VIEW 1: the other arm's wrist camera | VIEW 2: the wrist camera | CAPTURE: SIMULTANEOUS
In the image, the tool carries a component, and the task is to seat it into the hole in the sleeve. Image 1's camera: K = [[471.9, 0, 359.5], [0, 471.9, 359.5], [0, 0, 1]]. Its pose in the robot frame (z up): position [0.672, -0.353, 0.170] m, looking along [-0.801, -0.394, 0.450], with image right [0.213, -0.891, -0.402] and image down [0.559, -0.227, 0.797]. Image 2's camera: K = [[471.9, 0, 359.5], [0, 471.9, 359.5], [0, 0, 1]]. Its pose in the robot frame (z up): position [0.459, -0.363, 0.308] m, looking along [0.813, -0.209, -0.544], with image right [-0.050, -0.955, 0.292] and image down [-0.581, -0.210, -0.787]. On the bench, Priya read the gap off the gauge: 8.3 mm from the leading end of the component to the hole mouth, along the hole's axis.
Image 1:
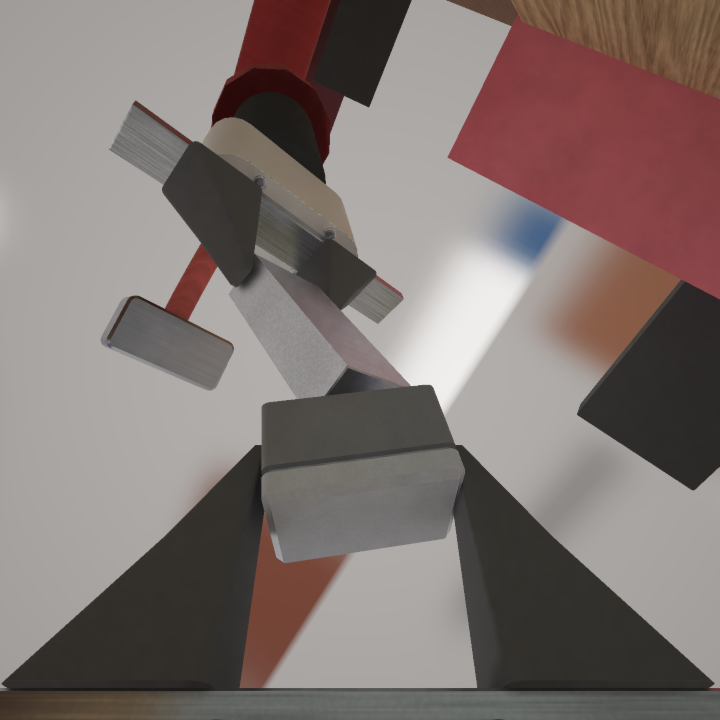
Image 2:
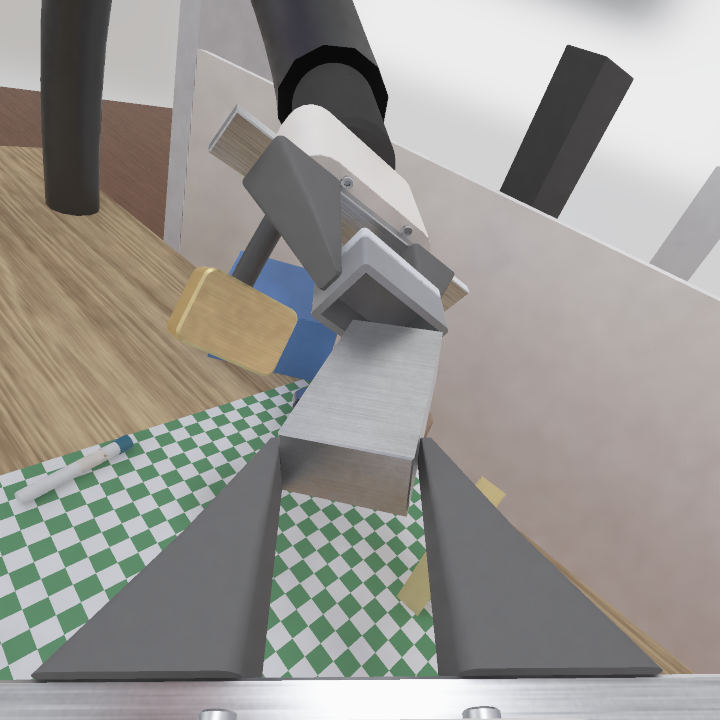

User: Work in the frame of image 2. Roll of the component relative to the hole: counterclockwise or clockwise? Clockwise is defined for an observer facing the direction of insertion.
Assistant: Counterclockwise

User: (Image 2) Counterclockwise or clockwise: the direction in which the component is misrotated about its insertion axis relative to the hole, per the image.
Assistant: counterclockwise

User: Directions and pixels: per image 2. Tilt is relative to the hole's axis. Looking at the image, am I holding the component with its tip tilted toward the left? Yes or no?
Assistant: No

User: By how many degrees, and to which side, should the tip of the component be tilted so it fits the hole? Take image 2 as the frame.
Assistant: 13° to the left

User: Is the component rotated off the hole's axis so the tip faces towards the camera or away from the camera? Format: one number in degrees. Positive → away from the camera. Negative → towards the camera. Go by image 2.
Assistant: 17

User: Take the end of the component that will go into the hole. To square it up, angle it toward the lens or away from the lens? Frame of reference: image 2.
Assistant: Toward the lens

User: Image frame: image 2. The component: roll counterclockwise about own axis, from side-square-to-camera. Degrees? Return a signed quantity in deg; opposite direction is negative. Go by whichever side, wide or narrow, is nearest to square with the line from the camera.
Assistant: 15

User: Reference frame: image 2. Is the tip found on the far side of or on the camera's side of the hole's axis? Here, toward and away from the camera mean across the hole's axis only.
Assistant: Far side

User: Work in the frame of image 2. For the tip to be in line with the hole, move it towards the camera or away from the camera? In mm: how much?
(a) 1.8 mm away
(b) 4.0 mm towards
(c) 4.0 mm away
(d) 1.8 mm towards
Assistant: b
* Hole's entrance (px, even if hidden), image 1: (350, 431)
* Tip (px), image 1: (367, 404)
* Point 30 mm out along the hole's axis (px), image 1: (335, 350)
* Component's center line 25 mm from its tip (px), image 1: (323, 349)
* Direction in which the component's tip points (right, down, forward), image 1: [0.50, 0.57, -0.65]
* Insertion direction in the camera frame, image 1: [0.16, 0.66, -0.73]
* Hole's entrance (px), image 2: (381, 322)
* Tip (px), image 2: (395, 347)
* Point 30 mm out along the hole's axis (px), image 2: (385, 390)
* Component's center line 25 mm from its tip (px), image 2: (379, 387)
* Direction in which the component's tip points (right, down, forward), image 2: [0.24, -0.45, 0.86]
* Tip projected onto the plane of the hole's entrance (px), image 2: (393, 331)
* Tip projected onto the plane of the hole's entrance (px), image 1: (372, 429)
